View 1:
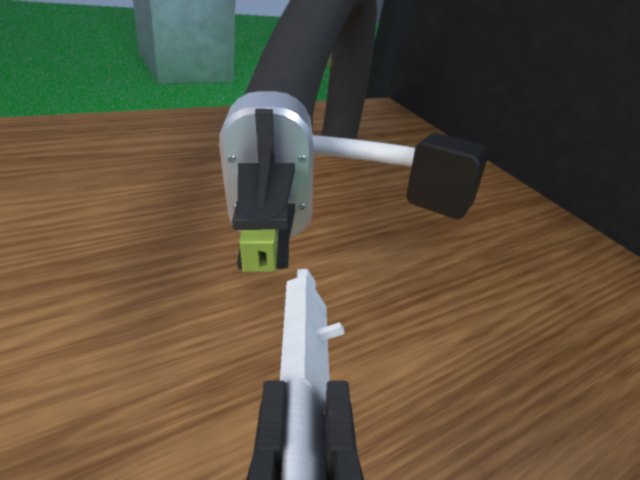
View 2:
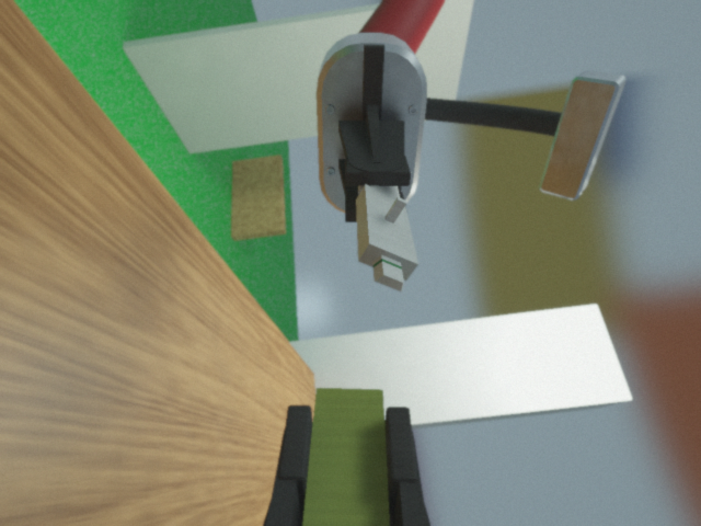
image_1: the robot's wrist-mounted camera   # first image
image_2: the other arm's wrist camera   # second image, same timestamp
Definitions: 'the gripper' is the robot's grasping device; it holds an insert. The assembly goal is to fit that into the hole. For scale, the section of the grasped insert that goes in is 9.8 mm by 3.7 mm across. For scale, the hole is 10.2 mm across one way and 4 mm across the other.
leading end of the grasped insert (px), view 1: x=307, y=275
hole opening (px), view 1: x=262, y=258
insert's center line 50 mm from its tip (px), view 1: x=306, y=386
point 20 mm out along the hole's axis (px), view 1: x=259, y=287
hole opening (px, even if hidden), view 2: x=347, y=399
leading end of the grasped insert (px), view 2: x=390, y=282
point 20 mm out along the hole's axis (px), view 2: x=349, y=345
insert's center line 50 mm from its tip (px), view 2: x=380, y=205
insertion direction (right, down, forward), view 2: [-0.03, 0.61, -0.79]
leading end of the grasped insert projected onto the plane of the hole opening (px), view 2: x=396, y=353
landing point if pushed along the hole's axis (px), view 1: x=305, y=236

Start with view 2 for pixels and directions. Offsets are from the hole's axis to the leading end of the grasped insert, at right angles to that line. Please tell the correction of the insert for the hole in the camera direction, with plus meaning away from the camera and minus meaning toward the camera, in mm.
+19.8 mm

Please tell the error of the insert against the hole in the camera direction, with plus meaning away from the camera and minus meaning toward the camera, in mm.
-19.8 mm

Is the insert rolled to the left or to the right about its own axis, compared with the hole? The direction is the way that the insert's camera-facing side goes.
right

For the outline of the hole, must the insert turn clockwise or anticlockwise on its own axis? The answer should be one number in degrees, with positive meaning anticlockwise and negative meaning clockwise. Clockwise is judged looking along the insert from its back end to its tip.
-26

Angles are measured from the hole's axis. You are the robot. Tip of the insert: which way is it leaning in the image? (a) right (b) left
a

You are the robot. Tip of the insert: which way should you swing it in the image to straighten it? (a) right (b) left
b

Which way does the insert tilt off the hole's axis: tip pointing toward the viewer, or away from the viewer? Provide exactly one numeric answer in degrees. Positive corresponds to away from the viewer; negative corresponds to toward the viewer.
-2

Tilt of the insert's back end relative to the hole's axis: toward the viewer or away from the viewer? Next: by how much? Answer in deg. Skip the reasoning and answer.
away, 2°

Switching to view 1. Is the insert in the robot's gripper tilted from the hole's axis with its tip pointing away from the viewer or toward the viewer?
toward

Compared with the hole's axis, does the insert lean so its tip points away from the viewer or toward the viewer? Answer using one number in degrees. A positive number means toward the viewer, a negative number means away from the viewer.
2
